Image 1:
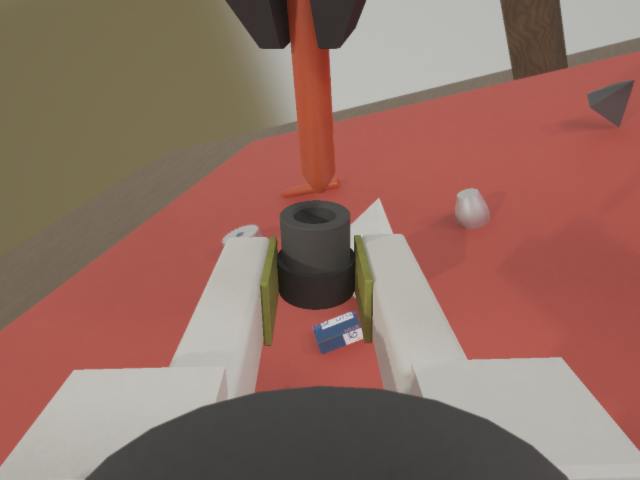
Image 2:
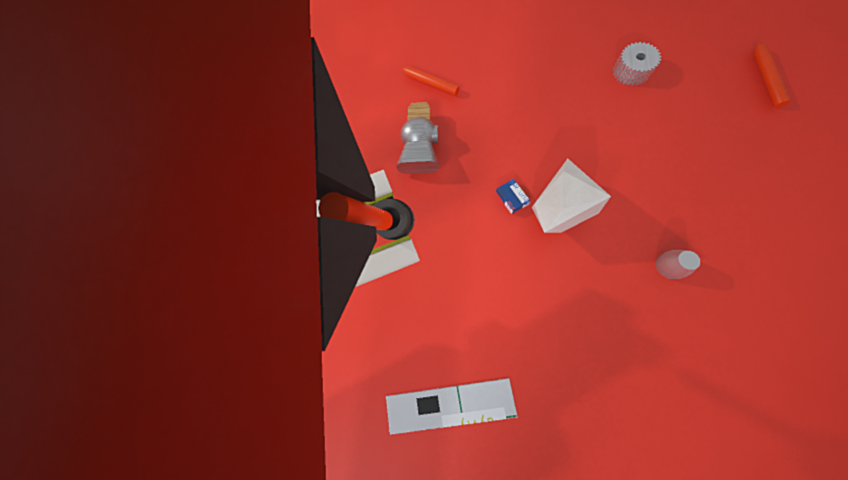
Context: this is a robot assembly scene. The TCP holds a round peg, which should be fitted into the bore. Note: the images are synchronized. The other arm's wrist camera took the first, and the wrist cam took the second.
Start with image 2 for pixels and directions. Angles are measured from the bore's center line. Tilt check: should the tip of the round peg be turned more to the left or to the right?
left
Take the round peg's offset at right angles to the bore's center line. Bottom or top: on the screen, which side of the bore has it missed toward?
bottom
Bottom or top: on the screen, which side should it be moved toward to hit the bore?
top
